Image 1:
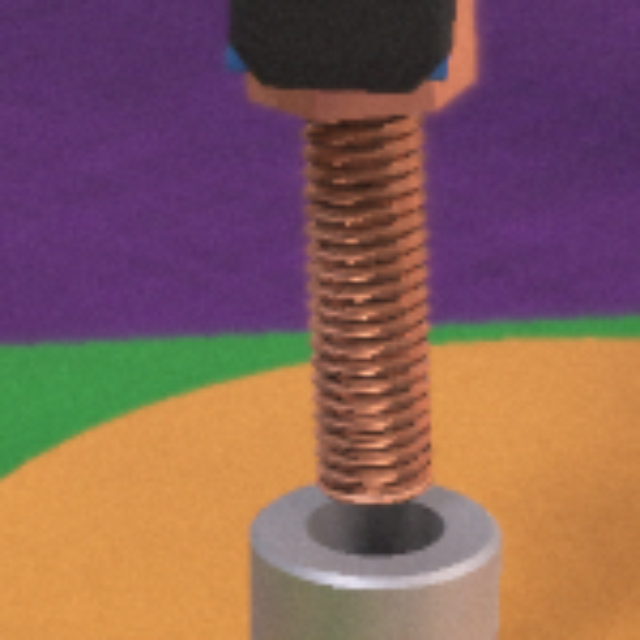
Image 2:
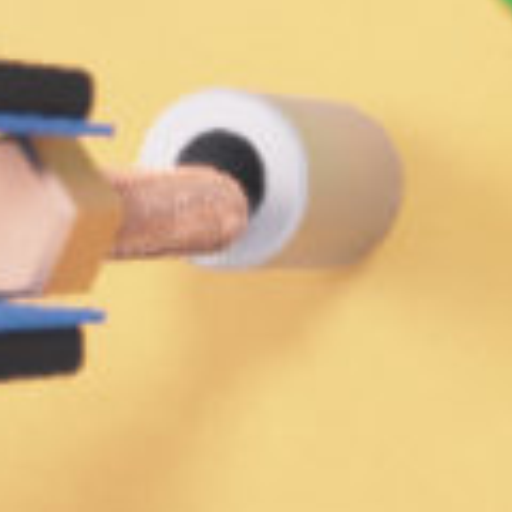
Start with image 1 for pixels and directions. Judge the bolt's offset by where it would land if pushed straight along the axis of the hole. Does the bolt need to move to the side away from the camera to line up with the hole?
No
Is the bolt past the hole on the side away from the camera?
Yes
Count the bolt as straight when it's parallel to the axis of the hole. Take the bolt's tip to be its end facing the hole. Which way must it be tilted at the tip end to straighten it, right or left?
left
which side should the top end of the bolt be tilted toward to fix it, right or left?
right
